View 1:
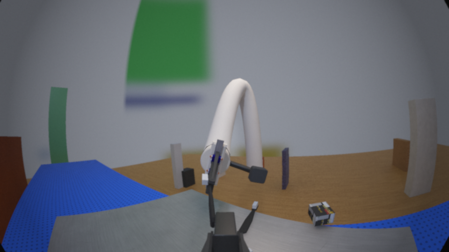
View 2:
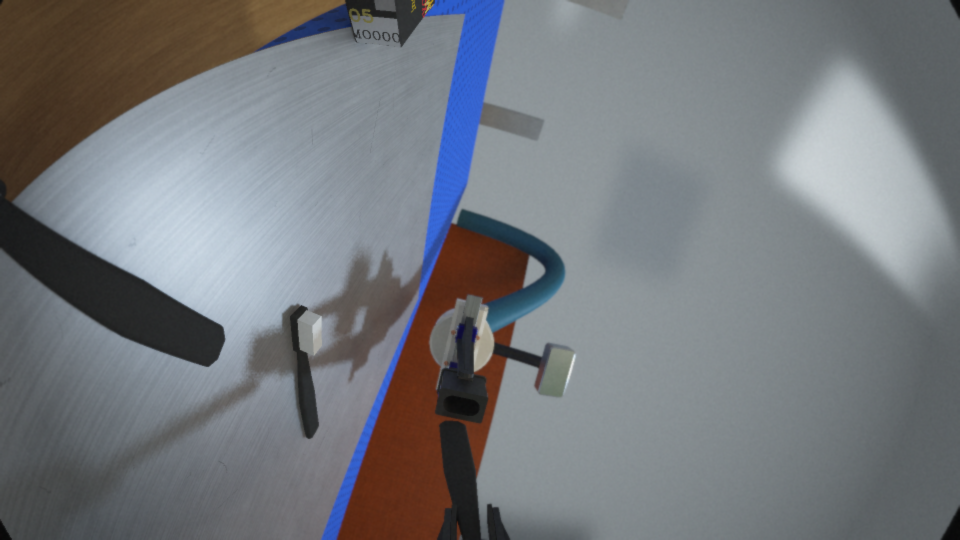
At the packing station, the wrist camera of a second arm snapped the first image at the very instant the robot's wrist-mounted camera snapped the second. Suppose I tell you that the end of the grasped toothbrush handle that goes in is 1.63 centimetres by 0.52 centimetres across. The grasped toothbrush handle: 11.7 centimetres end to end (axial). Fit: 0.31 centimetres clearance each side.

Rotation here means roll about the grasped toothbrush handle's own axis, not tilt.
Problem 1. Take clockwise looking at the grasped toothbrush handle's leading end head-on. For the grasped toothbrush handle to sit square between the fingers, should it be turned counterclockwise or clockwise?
clockwise
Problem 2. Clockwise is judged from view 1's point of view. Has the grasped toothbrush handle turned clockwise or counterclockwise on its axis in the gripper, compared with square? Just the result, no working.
counterclockwise
